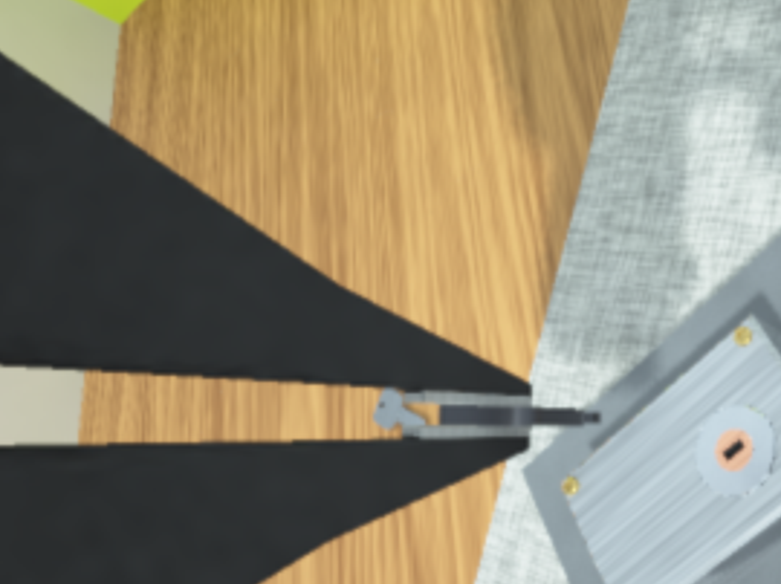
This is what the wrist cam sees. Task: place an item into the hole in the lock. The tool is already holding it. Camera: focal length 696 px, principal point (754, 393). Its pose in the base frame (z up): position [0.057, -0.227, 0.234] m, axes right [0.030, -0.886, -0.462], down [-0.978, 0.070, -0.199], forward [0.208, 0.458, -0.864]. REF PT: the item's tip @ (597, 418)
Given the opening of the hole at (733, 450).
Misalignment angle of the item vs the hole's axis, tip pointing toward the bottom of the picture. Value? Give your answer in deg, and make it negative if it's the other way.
-7
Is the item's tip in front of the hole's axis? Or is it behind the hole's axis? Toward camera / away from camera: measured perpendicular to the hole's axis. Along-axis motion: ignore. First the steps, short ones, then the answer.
Tip at (597, 418), hole at (733, 450)
Gap along the axis ≈ 45.3 mm
Pushed straight in, it lands at (698, 443)
Its miss has a component of 35.2 px away from the viewer
Scale that way ≈ 2.93 px/mm
Offset = 35.2 / 2.93 = 12.0 mm
Answer: behind
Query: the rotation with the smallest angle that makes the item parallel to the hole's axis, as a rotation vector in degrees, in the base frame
[-10, 9, 0]
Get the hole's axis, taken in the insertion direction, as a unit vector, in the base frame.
[0.00, 0.00, -1.00]
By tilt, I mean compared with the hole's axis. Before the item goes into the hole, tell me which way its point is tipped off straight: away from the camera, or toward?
Away
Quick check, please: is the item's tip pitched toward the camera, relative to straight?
No
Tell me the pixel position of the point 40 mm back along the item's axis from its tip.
(484, 415)
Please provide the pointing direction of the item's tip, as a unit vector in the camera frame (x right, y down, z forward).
[0.30, 0.05, 0.95]
